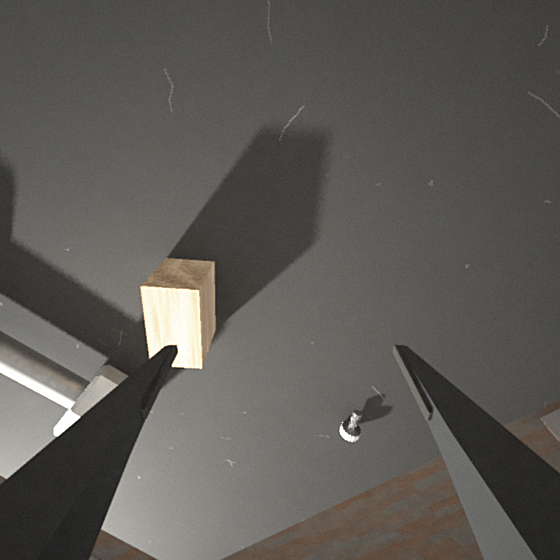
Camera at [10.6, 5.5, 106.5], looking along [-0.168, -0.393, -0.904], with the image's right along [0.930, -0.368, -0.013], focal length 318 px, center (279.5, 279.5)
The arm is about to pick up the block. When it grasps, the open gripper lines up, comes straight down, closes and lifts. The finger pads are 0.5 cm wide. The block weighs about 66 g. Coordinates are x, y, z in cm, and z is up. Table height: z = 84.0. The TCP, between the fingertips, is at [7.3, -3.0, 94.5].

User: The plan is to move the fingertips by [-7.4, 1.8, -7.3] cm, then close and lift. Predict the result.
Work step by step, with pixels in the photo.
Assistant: Open fingertips: [103, 294] and [247, 294]
Their height above the table: 3.2 cm
Way in: clear.
The fingers overlap it by 1.7 cm from their tips.
Width at the pads: 3.6 cm
Once gripped, the pads press on it head-on.
Weight: about 66 g
Center of mass: [183, 311], 1.8 cm horizontally from the middle of where it's gripped
The pads can hold that.
Answer: It's held firmly, and lifts cleanly.

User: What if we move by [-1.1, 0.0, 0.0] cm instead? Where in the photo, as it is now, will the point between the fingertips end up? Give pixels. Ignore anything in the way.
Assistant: [263, 354]

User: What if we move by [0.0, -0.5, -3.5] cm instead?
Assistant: [288, 316]

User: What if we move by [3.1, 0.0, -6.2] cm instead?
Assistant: [331, 272]

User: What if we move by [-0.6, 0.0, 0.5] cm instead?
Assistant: [273, 358]
